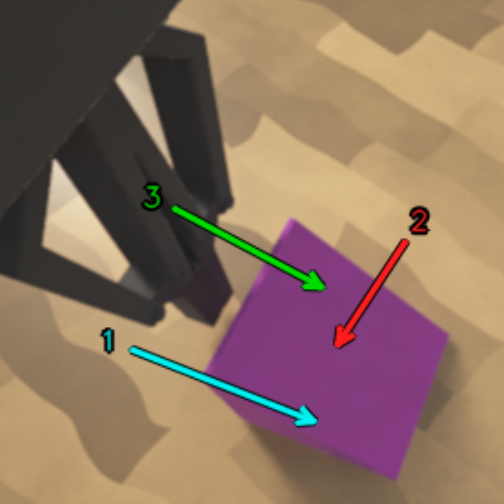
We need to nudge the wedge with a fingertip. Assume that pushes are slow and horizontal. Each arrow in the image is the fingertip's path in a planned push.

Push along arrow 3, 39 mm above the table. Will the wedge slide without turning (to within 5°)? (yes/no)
no

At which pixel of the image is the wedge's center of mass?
(323, 353)

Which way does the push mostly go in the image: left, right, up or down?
right
